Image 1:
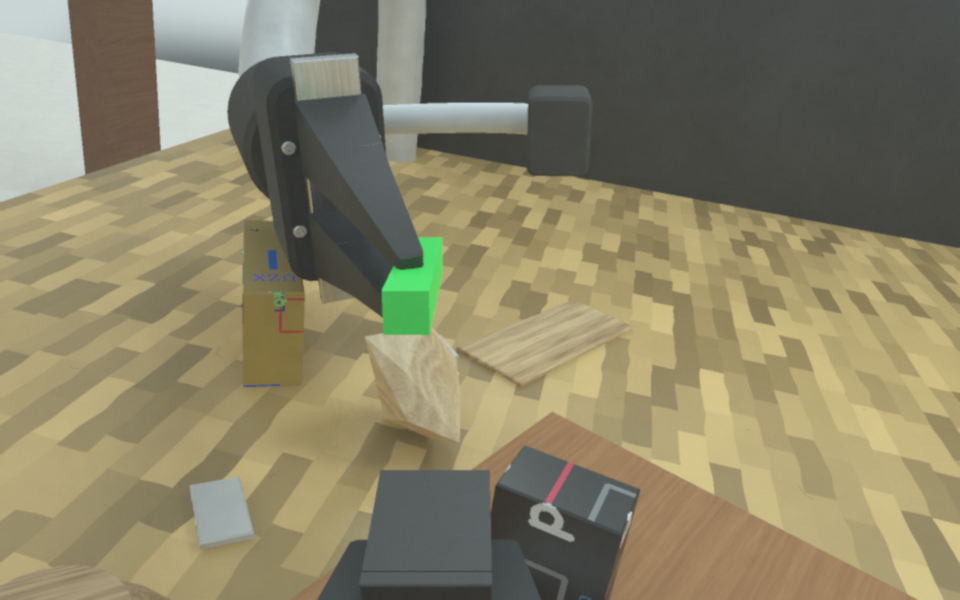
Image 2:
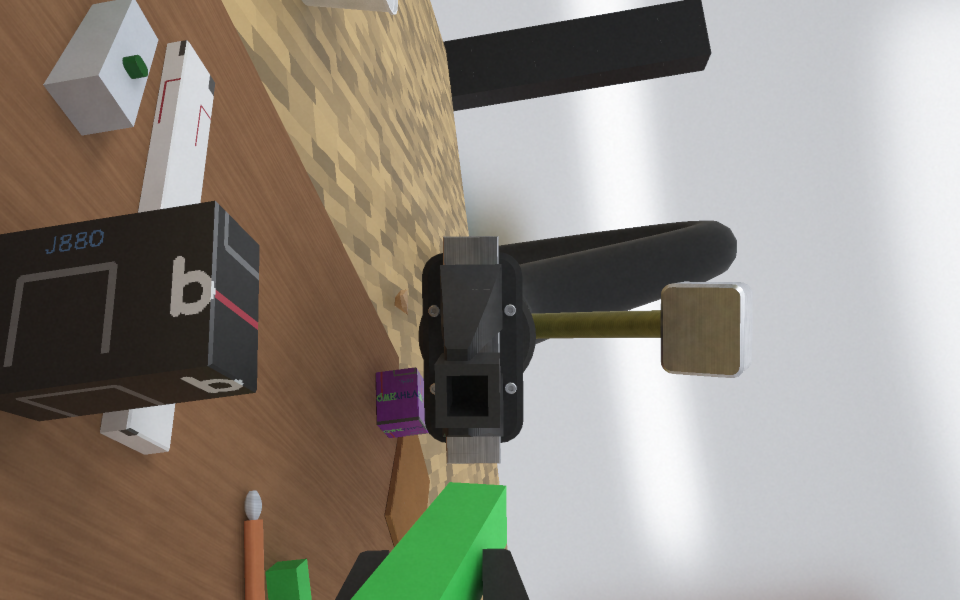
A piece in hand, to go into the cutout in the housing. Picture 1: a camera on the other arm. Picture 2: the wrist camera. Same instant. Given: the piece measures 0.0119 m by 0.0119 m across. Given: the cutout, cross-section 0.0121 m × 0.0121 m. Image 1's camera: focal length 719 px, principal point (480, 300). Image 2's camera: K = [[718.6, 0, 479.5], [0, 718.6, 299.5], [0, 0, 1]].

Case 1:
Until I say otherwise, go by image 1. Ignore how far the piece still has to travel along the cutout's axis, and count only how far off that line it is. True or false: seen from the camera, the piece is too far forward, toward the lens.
True
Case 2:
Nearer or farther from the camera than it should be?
nearer
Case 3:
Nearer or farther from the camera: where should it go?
farther
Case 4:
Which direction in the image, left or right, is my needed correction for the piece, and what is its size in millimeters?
Right, 11.8 mm
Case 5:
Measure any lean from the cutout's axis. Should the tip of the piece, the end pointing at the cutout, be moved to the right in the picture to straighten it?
Yes
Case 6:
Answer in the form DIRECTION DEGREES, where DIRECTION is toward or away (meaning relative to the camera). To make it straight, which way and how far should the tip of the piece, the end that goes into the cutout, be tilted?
away 11
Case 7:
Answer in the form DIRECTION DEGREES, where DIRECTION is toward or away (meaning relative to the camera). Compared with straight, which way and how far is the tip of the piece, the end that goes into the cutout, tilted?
toward 11
